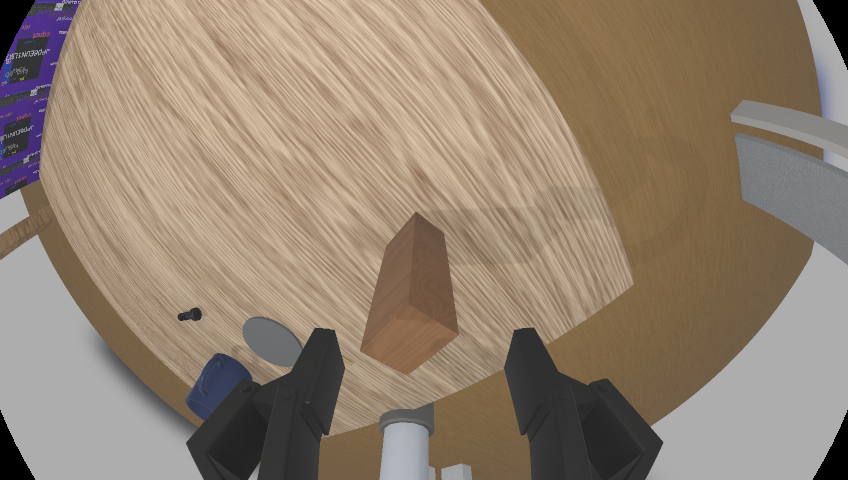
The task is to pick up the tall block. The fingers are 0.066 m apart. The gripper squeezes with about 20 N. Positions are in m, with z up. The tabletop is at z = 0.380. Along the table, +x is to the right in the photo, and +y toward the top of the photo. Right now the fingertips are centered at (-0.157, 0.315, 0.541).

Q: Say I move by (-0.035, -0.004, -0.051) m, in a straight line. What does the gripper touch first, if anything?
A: The tall block
